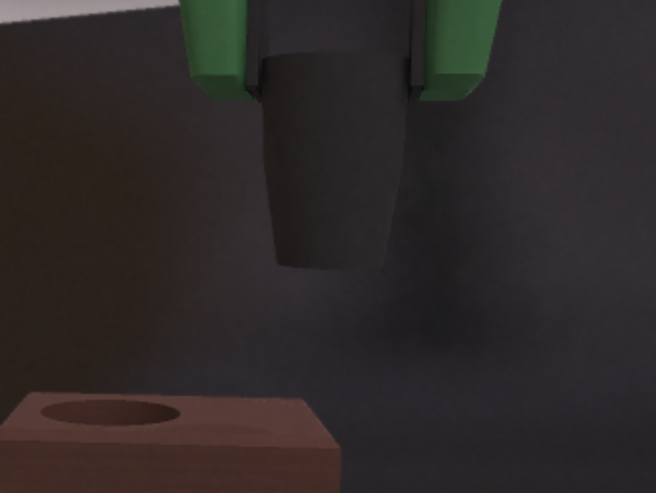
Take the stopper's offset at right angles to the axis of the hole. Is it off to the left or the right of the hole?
right

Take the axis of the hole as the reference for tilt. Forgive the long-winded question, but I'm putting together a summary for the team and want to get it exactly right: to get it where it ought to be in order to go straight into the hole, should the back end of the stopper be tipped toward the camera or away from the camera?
Away
